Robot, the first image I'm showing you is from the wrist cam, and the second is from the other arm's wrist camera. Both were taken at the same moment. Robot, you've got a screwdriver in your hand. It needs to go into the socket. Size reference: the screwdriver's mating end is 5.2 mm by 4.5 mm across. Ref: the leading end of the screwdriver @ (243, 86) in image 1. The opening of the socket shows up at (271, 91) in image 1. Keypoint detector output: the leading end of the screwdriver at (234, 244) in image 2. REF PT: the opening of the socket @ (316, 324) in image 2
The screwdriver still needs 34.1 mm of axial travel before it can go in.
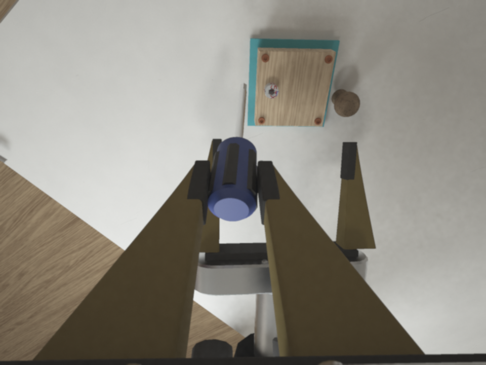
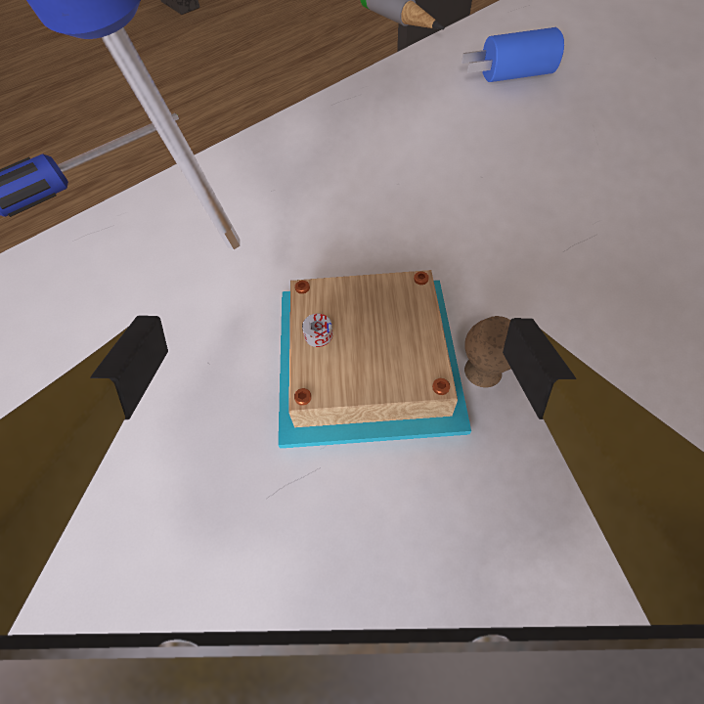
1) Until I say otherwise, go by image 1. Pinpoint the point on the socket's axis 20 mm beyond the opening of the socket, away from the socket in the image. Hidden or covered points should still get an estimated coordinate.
(274, 98)
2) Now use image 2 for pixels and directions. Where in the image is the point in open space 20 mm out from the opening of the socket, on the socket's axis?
(310, 293)
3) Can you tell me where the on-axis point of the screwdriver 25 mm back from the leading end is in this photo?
(206, 196)
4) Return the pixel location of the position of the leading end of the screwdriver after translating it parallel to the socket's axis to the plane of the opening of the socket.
(255, 303)
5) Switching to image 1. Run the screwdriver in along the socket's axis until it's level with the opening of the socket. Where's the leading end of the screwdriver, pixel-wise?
(242, 75)
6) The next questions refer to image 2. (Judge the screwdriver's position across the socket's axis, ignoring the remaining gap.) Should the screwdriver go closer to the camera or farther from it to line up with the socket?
Closer
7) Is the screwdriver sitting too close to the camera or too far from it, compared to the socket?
Too far
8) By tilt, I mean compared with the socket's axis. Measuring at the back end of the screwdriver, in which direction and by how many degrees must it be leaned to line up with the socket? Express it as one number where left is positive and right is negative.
-6°
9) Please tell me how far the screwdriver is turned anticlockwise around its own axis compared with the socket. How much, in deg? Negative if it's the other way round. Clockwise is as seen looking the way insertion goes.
0
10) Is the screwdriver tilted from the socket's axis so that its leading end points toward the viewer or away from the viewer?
Away
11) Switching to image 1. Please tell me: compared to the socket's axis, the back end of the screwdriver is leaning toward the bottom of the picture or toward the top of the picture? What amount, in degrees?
10° down
